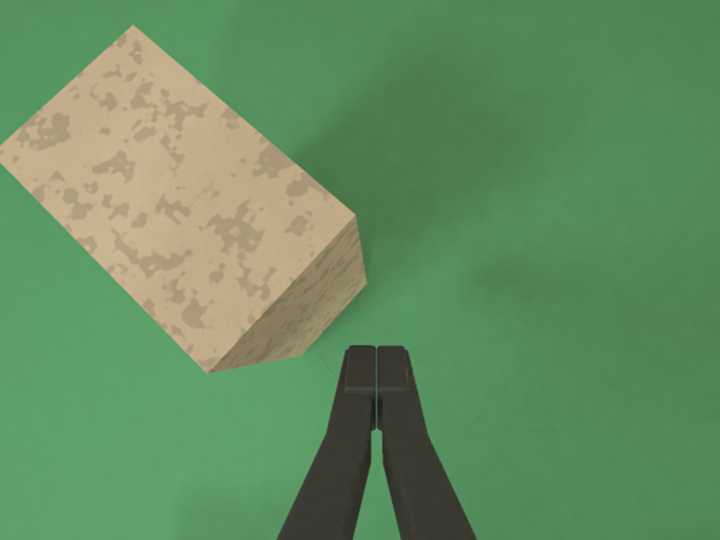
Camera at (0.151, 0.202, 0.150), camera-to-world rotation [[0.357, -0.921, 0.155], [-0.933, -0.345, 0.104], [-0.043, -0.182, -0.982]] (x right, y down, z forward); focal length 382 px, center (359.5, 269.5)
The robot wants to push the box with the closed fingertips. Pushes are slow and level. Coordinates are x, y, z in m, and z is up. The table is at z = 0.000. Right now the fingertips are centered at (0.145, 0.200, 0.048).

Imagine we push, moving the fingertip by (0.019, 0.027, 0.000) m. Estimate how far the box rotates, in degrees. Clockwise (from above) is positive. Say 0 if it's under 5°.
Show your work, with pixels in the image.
The push goes from (376, 365) to (307, 259).
In the image, it goes mostly up.
The center of mass is at (243, 240). Projected to the push's height, it's at (235, 234).
The push's line passes right of the center of mass.
Pushing up, right of the center of mass, turns it counterclockwise.
Answer: -9

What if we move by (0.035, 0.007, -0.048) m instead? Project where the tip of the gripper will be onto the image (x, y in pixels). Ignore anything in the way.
(390, 267)

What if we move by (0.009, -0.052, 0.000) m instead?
(586, 406)
